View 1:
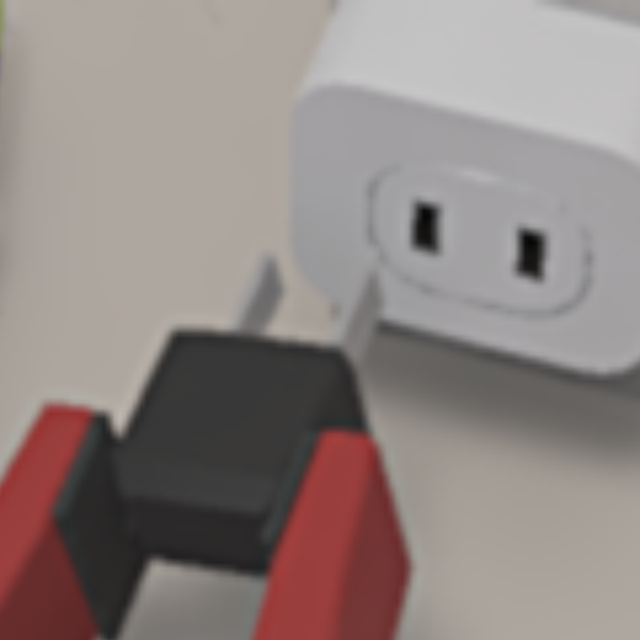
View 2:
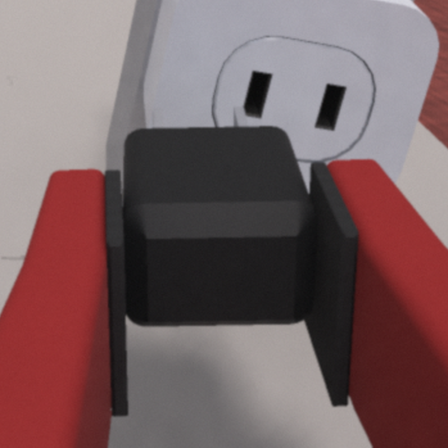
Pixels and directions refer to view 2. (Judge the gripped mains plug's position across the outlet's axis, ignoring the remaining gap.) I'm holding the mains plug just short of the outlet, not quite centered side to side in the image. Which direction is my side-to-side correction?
Rightward.
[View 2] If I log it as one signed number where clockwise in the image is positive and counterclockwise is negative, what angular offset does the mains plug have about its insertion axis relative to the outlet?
-12°
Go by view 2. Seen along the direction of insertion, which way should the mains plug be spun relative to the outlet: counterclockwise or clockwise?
It should be spun clockwise.
